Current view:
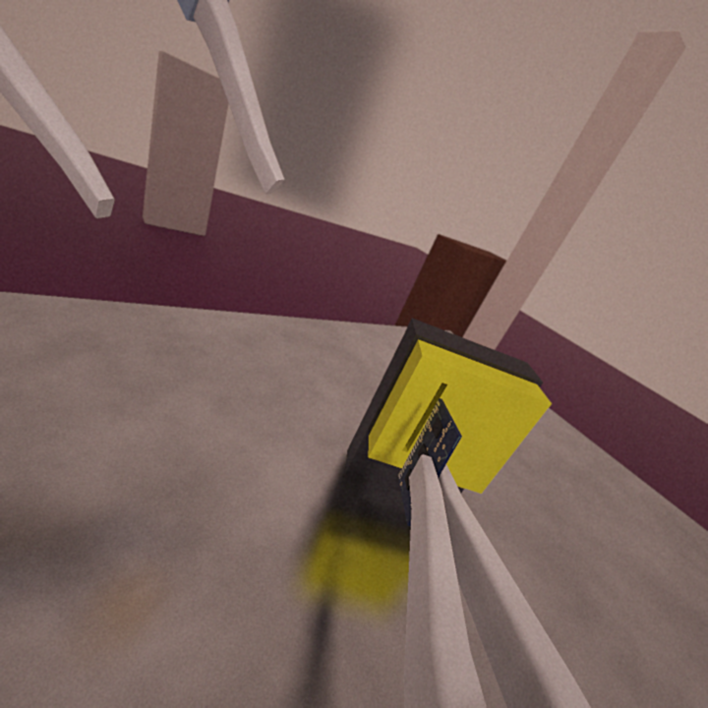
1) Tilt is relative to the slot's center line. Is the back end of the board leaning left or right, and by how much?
Right, 5°
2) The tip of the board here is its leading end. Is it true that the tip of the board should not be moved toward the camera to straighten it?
No
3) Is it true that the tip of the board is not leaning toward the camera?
Yes
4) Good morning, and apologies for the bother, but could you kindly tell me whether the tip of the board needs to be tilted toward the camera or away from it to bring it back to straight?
Toward
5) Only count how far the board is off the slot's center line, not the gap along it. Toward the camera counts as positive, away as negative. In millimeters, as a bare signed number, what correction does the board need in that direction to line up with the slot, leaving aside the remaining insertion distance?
-2.5
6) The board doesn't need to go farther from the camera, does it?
Yes, it does.
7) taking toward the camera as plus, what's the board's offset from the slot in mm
+2.5 mm
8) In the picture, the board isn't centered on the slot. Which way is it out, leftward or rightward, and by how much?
Leftward, 3.9 mm
